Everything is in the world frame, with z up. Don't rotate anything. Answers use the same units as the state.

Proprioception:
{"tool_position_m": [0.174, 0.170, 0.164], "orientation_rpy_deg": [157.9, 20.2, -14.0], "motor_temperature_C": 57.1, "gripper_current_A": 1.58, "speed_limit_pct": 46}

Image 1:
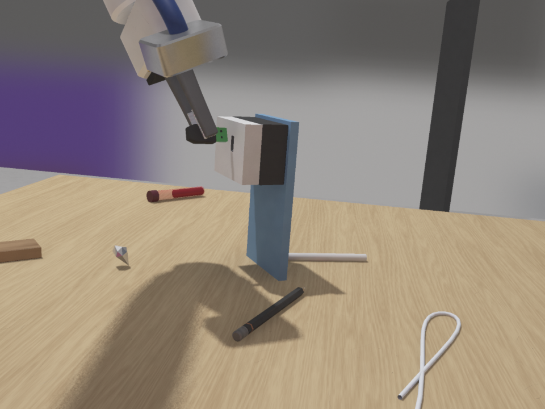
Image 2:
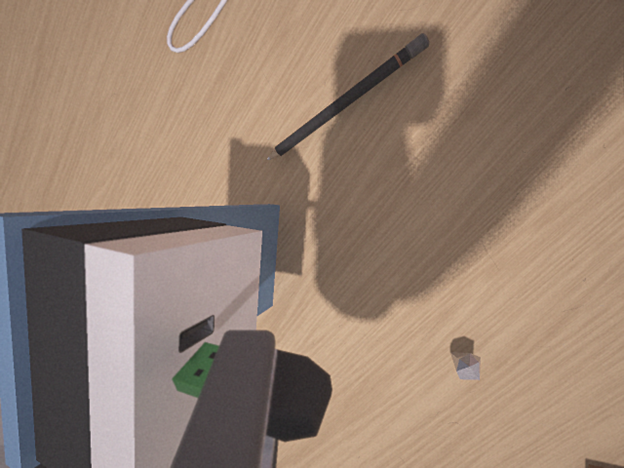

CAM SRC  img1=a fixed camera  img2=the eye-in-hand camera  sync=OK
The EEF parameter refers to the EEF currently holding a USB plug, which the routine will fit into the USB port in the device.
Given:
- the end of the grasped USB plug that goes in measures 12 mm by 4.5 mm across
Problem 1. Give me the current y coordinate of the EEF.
0.170 m
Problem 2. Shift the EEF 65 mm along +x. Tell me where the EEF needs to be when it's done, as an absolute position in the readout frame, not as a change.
[0.239, 0.170, 0.164]
